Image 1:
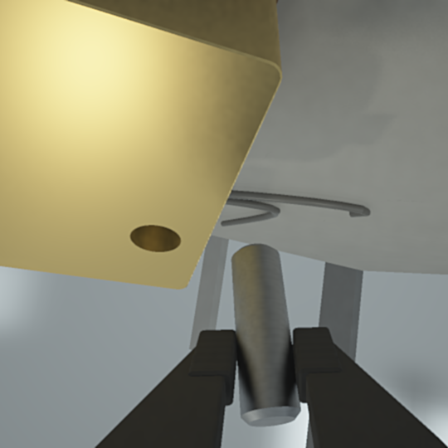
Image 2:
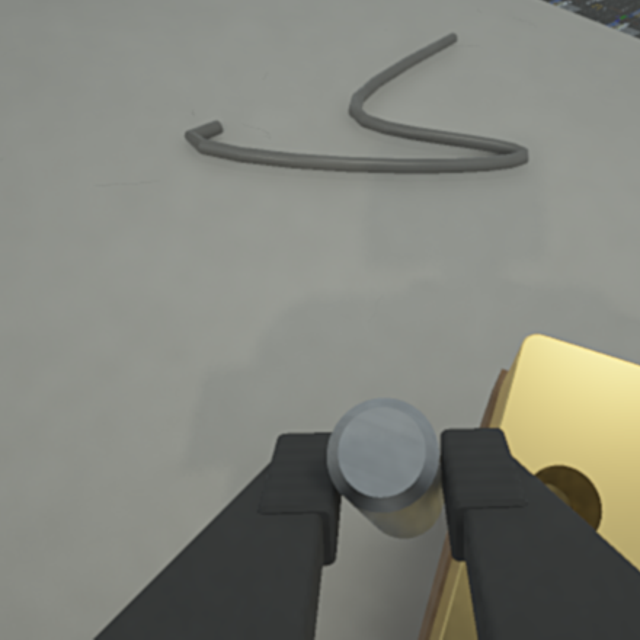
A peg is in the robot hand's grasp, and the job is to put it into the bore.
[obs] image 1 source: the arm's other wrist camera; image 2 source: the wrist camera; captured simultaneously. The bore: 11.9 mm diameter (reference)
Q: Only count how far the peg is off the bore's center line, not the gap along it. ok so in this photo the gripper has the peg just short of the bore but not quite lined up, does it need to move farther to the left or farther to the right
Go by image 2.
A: farther to the right

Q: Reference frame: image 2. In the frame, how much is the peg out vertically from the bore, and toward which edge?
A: 0.7 mm, toward the top edge

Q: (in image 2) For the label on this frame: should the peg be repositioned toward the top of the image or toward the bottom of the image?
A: Bottom

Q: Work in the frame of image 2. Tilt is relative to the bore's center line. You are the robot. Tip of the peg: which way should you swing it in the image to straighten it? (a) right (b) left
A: b
